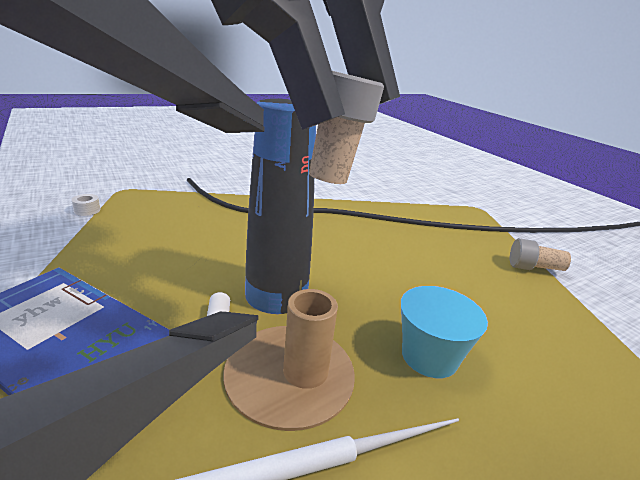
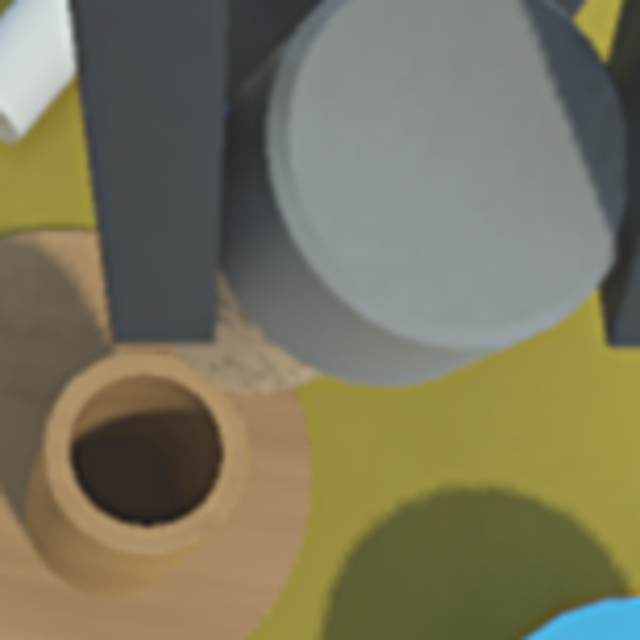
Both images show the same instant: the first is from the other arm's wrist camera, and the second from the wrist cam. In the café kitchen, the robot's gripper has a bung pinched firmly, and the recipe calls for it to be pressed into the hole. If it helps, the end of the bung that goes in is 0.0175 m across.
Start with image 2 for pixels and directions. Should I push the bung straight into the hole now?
Not yet. Swing the bung's back end 9 degrees left, pivoting on its tip. Shift the bung 1.6 mm left and 0.5 mm down in the image. Then slide it straight in.
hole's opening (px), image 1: x=312, y=303
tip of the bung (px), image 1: x=328, y=177
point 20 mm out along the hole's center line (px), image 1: x=316, y=268
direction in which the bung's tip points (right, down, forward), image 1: [-0.23, 0.90, 0.37]
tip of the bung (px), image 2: x=252, y=297
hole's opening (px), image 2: x=146, y=450
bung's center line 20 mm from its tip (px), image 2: x=342, y=233
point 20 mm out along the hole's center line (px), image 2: x=167, y=414
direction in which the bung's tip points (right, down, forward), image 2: [-0.25, 0.05, 0.97]
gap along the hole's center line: 63.6 mm
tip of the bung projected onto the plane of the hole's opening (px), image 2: x=160, y=446
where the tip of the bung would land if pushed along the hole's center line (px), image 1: x=314, y=301
